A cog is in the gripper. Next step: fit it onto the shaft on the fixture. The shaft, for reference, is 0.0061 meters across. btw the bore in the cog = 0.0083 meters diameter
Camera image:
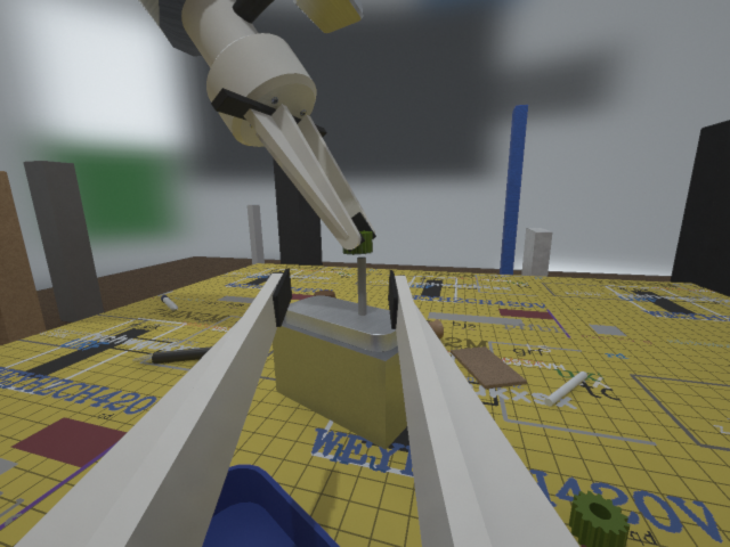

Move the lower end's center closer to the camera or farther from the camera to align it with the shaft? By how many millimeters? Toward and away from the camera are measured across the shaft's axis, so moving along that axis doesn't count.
Unclear from this view: somewhere between 18 mm closer and 1 mm farther. A closer look or another angle would help.
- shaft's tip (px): (361, 257)
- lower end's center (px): (357, 252)
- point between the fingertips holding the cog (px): (363, 244)
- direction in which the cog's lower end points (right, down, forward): [0.03, 0.97, 0.22]
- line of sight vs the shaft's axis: 80°
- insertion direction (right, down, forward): [0.01, 0.97, 0.22]
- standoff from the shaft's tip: 3 mm
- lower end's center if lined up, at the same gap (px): (361, 253)
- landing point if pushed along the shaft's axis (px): (357, 256)
